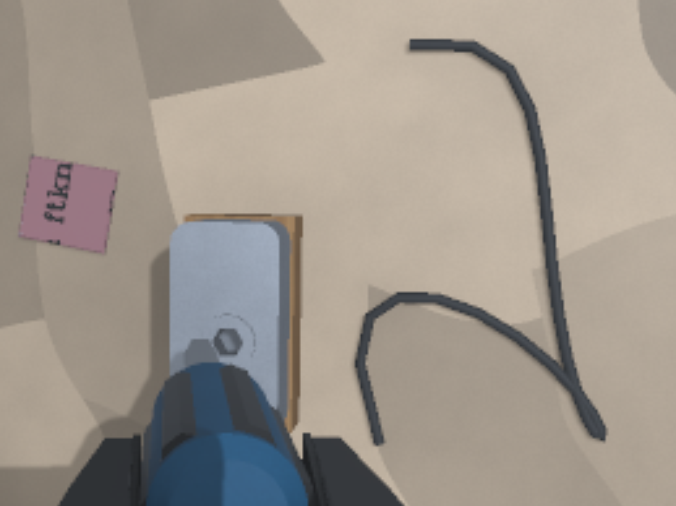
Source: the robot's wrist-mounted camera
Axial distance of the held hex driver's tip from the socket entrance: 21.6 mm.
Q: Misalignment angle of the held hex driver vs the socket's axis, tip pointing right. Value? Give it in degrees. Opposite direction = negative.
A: -14
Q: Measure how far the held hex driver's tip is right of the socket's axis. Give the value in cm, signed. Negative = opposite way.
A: -0.30
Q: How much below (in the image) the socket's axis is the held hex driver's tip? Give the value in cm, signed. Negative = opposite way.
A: 0.00
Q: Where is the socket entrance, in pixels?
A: (227, 342)
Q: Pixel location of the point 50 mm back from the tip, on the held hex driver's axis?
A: (206, 391)
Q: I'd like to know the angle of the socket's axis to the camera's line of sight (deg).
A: 14 deg
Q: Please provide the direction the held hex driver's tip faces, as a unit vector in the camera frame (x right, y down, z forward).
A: [0.03, -0.09, 1.00]
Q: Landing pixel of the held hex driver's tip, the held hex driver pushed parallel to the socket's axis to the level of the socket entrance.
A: (217, 341)
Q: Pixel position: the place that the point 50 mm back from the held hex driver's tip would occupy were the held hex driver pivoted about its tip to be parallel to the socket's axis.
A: (150, 387)
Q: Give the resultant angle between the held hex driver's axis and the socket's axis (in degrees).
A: 14 deg
